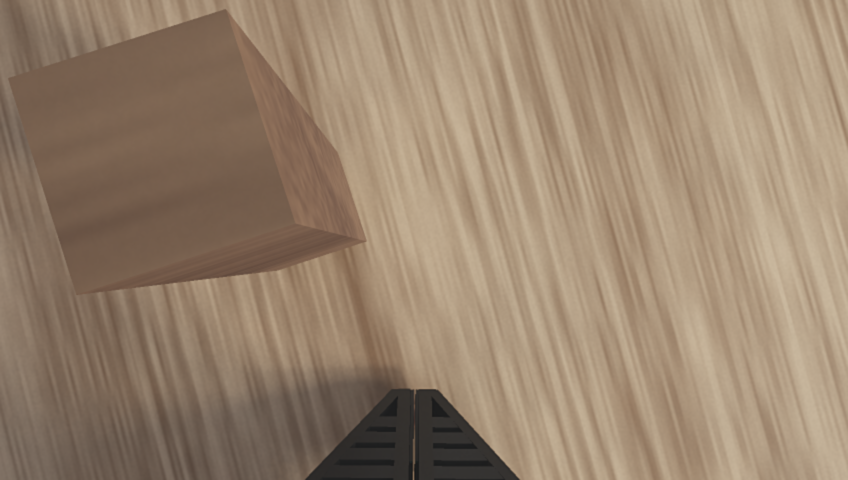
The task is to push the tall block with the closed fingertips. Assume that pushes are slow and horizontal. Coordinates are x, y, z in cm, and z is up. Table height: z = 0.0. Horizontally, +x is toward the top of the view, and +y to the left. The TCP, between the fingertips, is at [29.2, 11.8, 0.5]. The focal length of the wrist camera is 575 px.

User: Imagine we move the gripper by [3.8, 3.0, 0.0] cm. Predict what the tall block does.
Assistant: It slides, and turns clockwise by about 25° (seen from above).

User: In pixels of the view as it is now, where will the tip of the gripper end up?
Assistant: [288, 249]

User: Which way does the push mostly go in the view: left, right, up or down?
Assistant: up
